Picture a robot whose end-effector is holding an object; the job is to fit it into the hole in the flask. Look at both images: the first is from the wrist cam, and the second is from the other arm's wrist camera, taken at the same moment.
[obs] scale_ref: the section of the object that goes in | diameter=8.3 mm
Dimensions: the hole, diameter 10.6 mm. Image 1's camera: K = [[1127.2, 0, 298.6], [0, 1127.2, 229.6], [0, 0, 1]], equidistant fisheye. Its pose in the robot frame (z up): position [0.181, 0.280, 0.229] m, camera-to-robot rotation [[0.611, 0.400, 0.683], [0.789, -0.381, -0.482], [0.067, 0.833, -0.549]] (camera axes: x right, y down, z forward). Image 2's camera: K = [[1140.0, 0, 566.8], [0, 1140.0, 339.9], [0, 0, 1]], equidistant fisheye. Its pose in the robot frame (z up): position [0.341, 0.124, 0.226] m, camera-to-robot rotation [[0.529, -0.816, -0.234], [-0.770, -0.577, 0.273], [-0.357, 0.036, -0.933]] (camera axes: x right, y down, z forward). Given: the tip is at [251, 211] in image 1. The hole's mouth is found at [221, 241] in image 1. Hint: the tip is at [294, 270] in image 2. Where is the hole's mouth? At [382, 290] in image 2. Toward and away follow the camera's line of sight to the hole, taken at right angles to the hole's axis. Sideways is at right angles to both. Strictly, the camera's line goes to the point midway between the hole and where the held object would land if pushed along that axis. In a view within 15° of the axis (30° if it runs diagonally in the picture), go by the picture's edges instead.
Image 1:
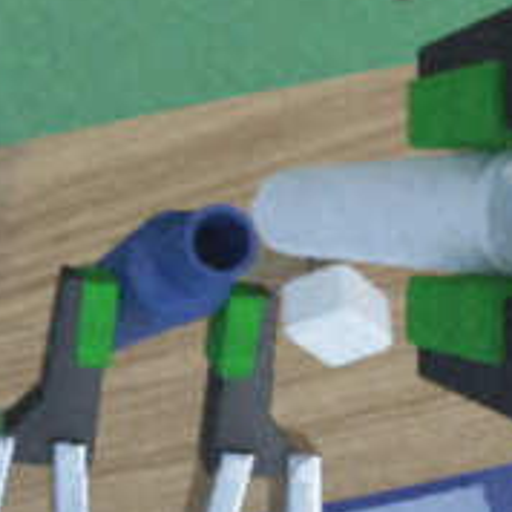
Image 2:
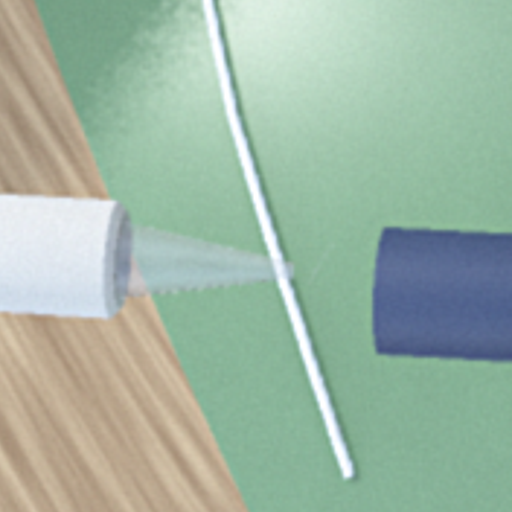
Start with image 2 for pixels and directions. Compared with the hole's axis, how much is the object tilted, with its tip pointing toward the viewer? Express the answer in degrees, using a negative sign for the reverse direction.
-11

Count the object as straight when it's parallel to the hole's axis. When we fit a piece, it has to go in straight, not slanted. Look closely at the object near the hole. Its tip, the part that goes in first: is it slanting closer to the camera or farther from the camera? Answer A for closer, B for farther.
B

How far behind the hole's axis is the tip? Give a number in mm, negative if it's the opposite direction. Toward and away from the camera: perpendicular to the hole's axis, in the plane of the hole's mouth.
3.5

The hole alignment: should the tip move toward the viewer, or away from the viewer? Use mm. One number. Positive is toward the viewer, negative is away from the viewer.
3.5

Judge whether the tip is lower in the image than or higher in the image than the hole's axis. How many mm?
1.7 mm higher
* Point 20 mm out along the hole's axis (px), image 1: [259, 219]
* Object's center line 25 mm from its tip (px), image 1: [305, 211]
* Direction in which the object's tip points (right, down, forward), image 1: [-0.36, -0.02, 0.93]
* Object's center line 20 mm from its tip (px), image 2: [114, 259]
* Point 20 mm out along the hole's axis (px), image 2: [200, 281]
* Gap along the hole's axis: 10.4 mm
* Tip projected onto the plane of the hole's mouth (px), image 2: [387, 275]
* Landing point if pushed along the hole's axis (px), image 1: [232, 223]

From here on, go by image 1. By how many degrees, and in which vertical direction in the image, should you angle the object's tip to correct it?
10° down

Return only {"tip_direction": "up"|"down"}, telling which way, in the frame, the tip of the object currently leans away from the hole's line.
{"tip_direction": "up"}
